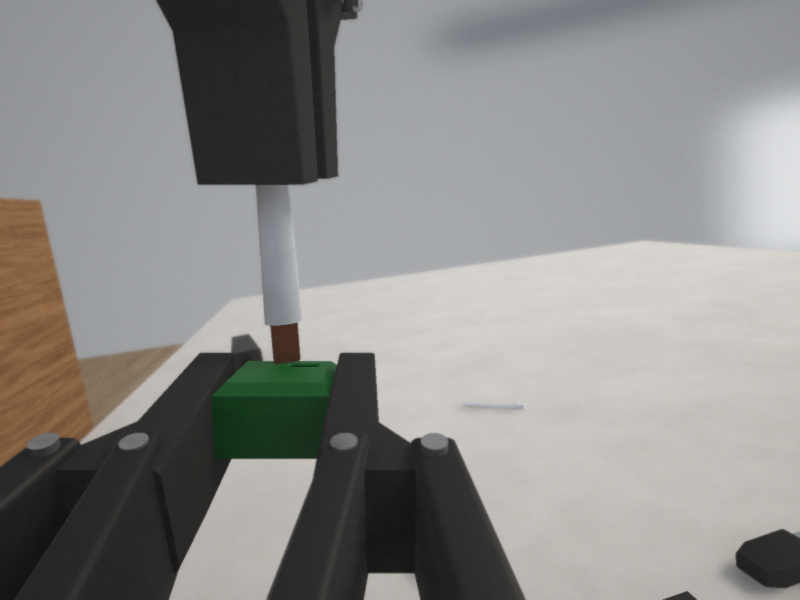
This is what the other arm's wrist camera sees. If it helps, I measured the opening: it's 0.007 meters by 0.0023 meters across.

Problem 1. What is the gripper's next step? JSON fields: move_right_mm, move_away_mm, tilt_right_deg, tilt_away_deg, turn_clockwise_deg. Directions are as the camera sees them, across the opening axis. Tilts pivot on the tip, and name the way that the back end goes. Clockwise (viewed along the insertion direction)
{"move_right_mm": 3.7, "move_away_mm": -2.8, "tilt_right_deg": 3, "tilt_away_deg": 8, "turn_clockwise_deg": 19}

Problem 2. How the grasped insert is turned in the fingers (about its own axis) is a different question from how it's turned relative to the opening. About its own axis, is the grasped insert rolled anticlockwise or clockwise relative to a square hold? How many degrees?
30° anticlockwise
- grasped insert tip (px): (287, 361)
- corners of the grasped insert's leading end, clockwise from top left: (273, 361), (299, 358), (300, 360), (274, 364)
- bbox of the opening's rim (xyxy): [287, 363, 319, 366]
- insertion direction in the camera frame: [0.00, 0.99, 0.15]
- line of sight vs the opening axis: 75°
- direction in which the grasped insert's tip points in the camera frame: [0.02, 0.96, 0.29]

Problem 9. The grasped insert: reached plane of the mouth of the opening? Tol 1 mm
yes
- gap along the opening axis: 0.4 mm
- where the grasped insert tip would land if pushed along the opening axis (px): (287, 362)
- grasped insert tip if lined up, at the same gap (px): (303, 363)
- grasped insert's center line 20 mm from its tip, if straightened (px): (284, 277)
